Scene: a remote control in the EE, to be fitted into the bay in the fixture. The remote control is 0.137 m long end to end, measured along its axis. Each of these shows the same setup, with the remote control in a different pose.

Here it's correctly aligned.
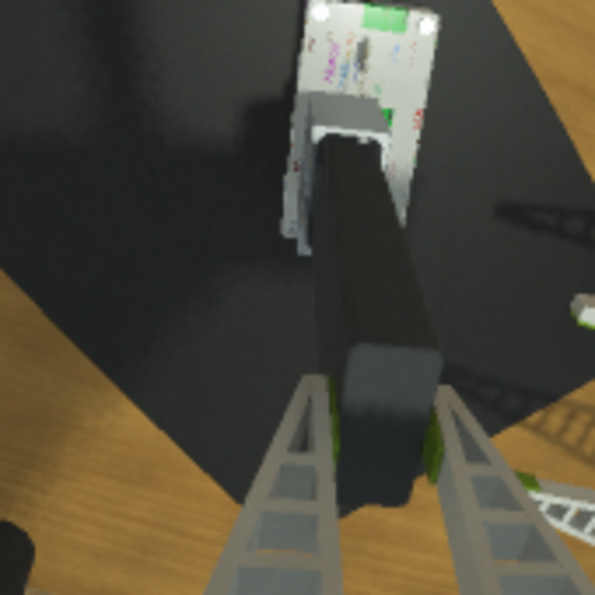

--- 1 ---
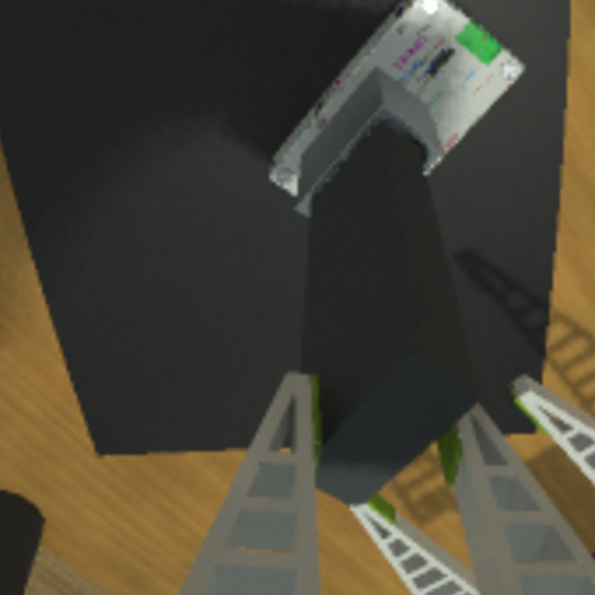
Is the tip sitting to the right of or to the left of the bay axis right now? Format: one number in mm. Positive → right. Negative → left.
-1.3

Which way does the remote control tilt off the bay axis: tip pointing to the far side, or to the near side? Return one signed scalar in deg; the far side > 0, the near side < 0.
0.1

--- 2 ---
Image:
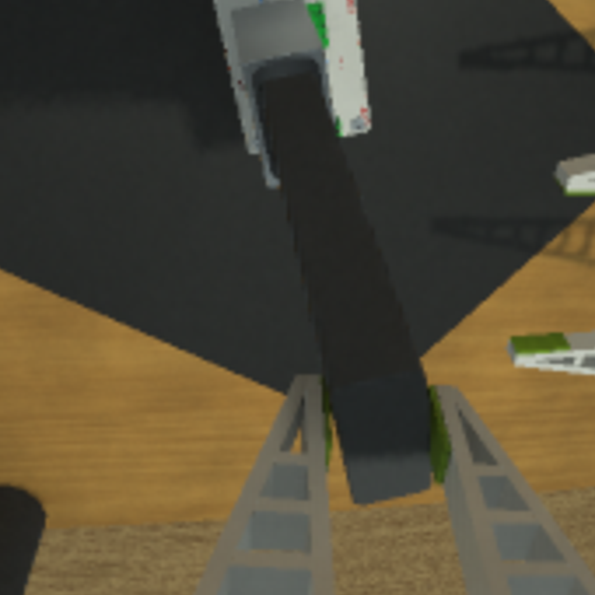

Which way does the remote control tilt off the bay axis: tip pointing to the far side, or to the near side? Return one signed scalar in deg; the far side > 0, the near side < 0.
0.1

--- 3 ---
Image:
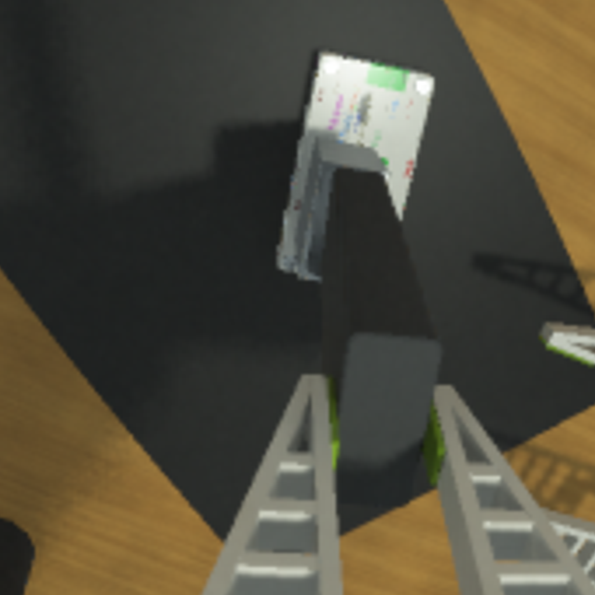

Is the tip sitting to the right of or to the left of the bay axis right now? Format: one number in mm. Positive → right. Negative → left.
3.6

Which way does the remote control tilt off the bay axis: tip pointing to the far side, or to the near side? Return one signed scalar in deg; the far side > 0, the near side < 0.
-0.3

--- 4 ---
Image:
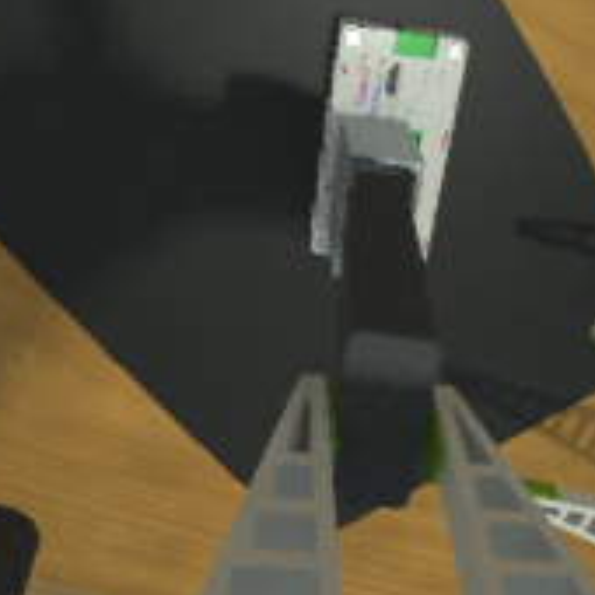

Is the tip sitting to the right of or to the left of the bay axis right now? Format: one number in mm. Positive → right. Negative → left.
-2.2

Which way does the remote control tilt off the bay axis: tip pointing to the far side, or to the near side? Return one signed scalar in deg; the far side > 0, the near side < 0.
7.6

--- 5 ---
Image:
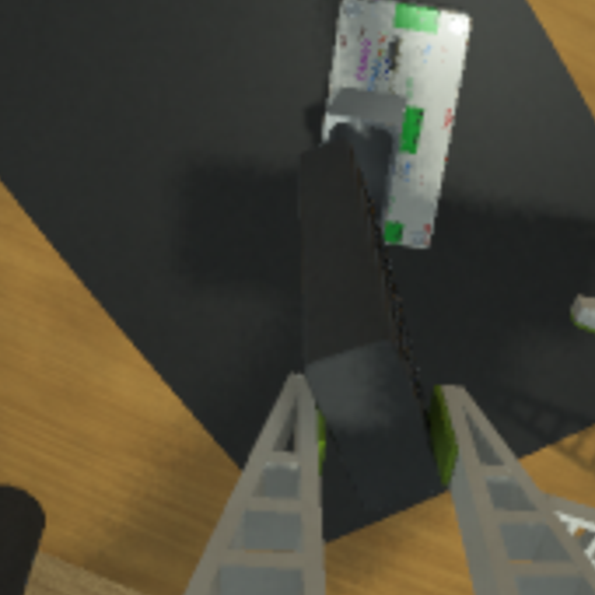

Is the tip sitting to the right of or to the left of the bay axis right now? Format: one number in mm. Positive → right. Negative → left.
-2.9

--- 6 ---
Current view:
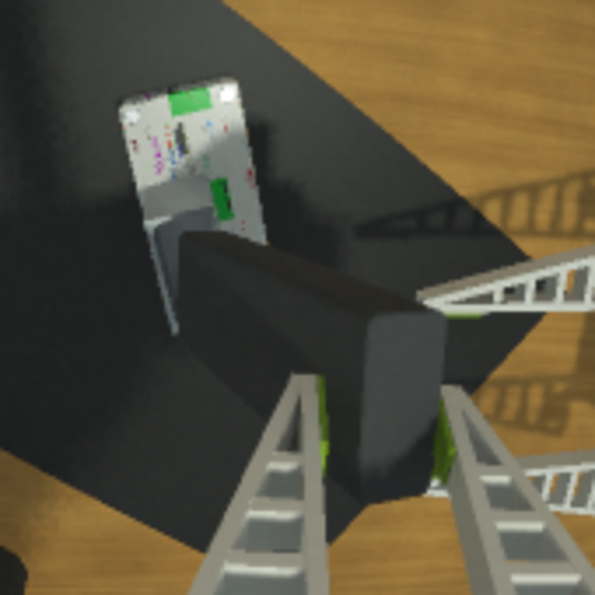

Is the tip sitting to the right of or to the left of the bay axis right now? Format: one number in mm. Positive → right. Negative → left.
3.7

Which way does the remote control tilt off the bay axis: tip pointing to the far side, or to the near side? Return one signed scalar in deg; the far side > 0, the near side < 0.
9.6

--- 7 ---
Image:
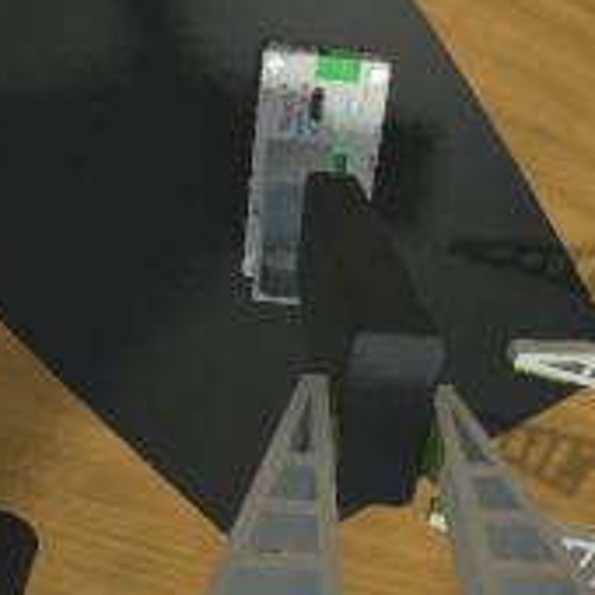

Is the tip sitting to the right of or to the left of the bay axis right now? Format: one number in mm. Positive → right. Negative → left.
12.7

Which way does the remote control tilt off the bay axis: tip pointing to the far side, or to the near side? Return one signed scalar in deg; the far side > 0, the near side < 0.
5.4
